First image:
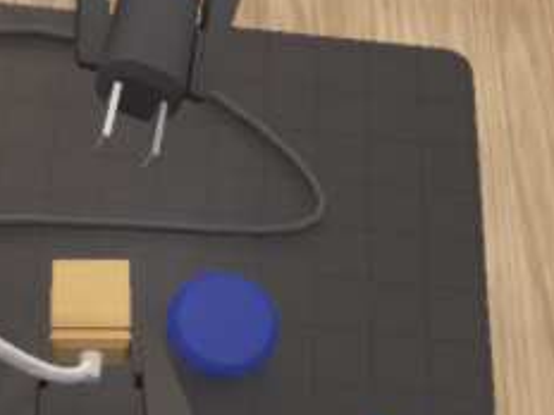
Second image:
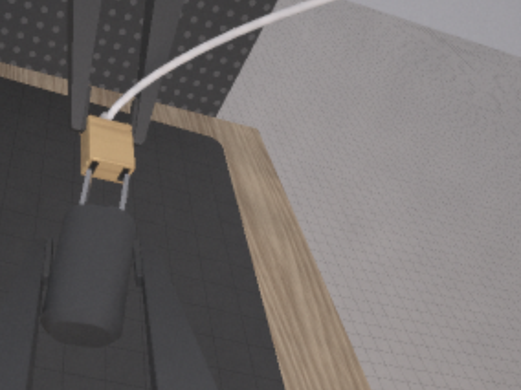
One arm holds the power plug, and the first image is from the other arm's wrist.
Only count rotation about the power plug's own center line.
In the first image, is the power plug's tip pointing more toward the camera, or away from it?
Toward
